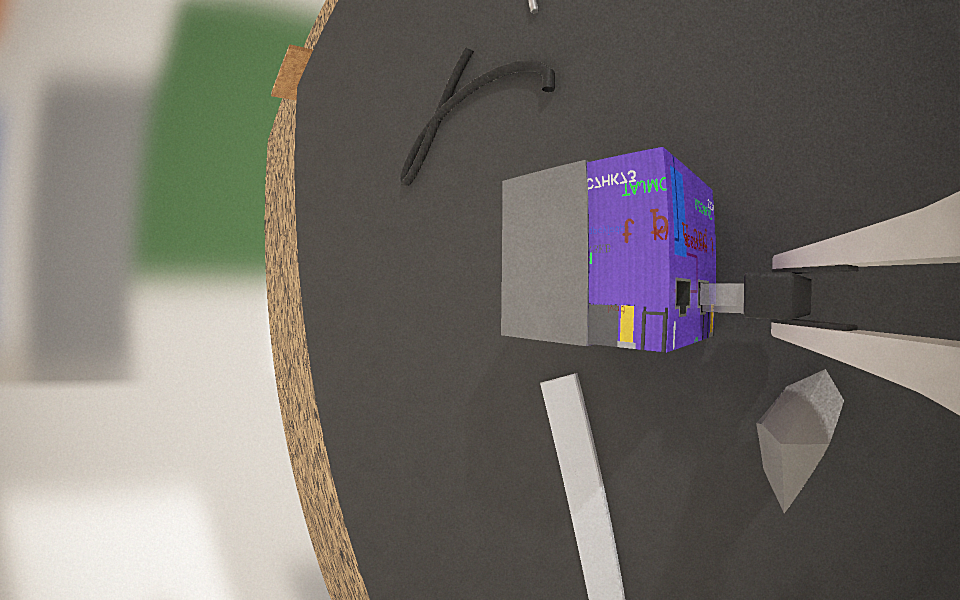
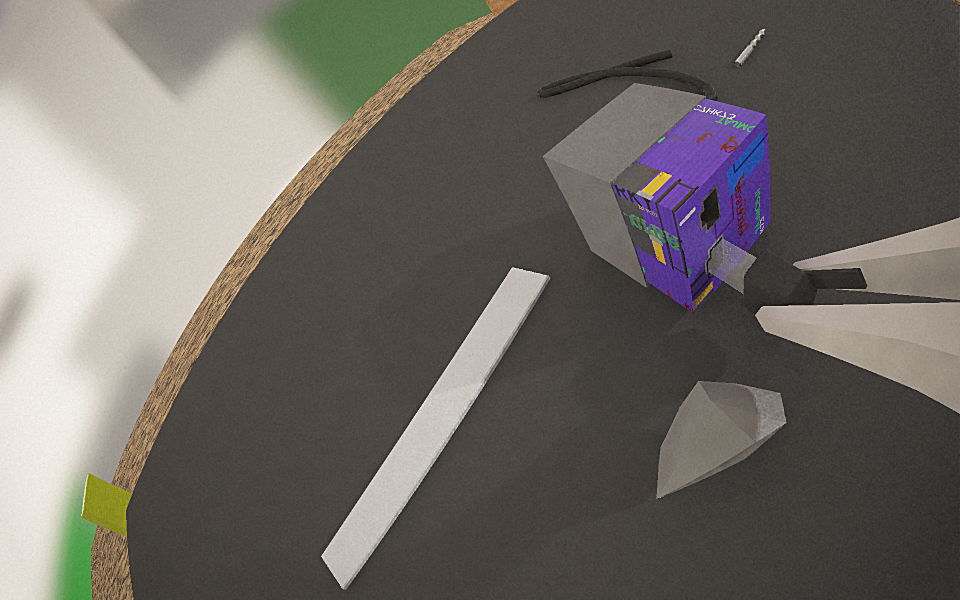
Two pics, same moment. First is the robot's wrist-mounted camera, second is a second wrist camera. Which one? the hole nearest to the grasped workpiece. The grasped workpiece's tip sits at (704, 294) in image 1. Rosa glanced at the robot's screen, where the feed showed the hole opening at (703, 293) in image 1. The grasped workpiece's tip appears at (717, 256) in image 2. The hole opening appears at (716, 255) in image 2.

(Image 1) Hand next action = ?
It's lined up and straight, so push it straight in.
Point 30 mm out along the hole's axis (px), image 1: (792, 296)
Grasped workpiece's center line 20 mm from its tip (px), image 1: (763, 295)
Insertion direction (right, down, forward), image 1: [-0.65, -0.03, 0.76]
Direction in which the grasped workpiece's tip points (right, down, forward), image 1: [-0.66, -0.03, 0.75]
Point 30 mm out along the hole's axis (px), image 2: (791, 302)
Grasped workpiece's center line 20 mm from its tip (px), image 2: (766, 286)
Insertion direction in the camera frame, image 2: [-0.44, -0.50, 0.75]
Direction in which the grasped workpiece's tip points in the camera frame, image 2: [-0.45, -0.50, 0.74]
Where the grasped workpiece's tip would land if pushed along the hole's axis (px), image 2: (716, 255)
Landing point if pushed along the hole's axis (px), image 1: (703, 294)
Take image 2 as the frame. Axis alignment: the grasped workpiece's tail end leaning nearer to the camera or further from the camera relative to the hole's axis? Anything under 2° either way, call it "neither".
neither
